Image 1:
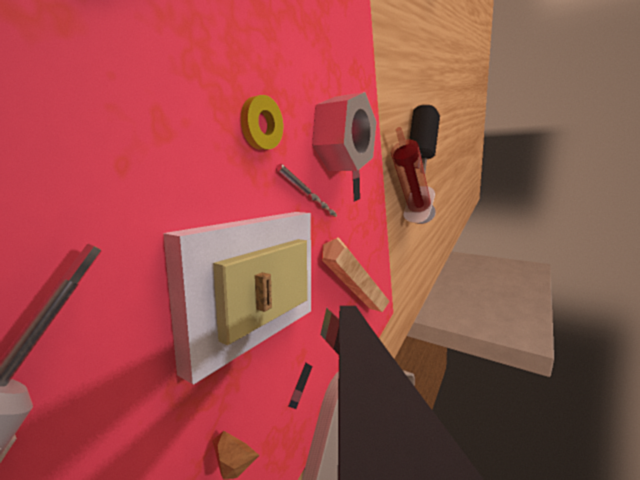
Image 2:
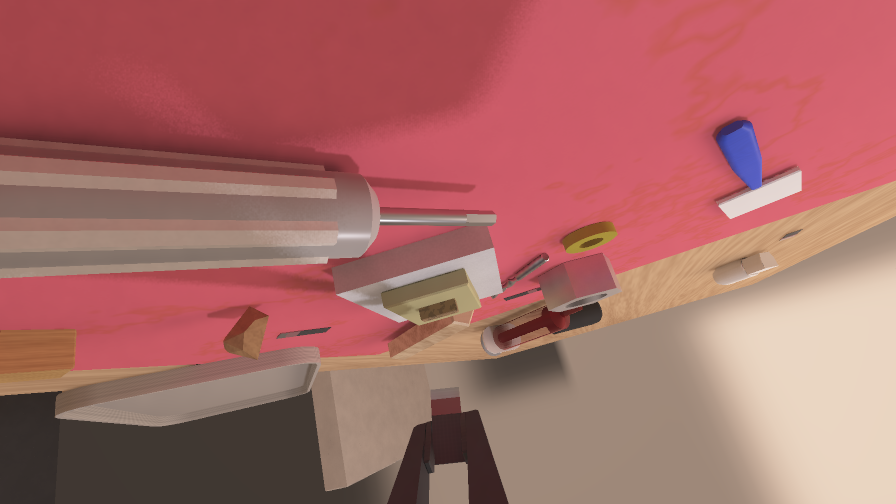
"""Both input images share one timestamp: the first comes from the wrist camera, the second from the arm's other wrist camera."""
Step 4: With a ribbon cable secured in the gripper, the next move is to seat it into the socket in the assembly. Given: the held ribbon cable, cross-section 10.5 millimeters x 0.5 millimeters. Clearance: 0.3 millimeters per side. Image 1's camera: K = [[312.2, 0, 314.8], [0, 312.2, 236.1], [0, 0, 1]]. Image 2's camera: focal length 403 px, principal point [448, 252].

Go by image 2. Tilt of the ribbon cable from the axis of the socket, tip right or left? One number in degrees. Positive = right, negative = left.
8
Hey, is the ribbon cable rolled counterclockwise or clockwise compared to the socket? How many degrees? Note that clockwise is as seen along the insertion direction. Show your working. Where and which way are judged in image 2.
Across its tip, its midline runs from [430, 390] to [458, 387]
Matched to the socket, that would run from [430, 391] to [458, 385]
So it's rolled about 11° clockwise
So: clockwise, 11 degrees
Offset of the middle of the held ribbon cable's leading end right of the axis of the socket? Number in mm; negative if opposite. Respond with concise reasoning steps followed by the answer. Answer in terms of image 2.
Tip at [444, 388], socket at [440, 316]
Gap along the axis ≈ 26.1 mm
Pushed straight in, it lands at [428, 320]
Its miss has a component of 12.6 px left
Scale that way ≈ 2.57 px/mm
Offset = 12.6 / 2.57 = 4.9 mm
So: -4.9
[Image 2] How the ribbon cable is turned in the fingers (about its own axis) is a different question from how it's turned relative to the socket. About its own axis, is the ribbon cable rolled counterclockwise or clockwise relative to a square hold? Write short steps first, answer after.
Across its tip, its midline runs from [430, 390] to [458, 387]
Square in the fingers, that would run from [431, 391] to [458, 385]
So it's rolled about 12° clockwise
So: clockwise
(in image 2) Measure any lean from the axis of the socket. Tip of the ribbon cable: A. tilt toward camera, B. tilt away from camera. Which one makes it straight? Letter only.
A
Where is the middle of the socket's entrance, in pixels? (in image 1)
[268, 293]
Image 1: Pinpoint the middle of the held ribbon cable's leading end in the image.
[323, 321]
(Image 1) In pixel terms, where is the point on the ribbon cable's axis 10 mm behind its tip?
[337, 335]
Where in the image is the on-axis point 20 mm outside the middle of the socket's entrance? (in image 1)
[308, 304]
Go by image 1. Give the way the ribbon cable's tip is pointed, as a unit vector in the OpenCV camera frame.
[-0.43, -0.23, 0.87]
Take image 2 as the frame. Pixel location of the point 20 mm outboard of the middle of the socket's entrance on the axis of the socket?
[453, 368]
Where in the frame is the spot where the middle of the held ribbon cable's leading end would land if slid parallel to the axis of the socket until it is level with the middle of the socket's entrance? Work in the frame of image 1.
[269, 304]
